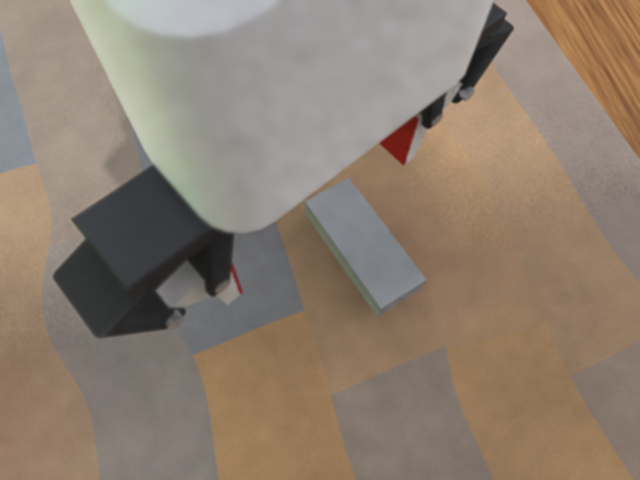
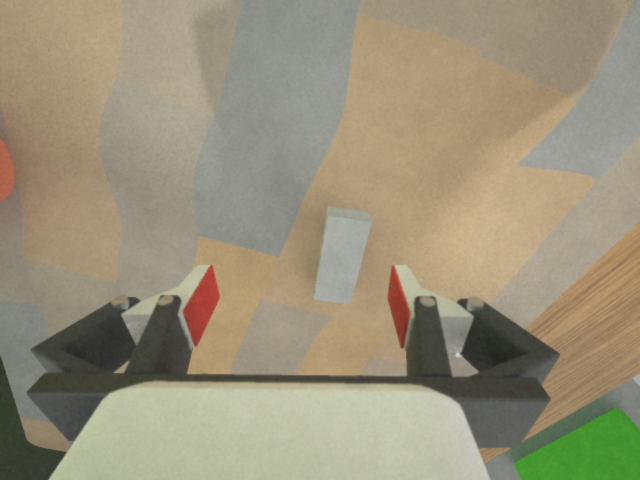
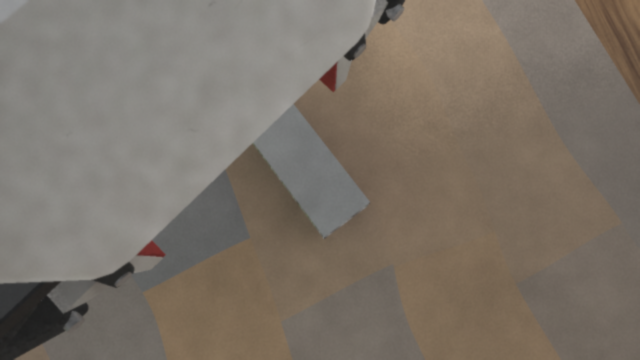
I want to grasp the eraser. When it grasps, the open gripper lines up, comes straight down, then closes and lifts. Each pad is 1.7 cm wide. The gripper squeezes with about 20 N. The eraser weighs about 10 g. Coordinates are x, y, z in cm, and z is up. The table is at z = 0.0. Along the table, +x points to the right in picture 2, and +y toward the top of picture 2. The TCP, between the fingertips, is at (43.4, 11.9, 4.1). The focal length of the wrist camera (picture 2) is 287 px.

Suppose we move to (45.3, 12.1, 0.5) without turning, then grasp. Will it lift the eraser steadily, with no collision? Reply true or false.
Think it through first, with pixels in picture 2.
Open fingertips: (274, 234) and (412, 234)
Their height above the table: 0.5 cm
Way in: clear.
The fingers overlap it by 0.6 cm from their tips.
Width at the pads: 2.3 cm
Once gripped, the pads press on it head-on.
Weight: about 10 g
Center of mass: (339, 257), 1.4 cm horizontally from the middle of where it's gripped
The pads can hold that.
Answer: true
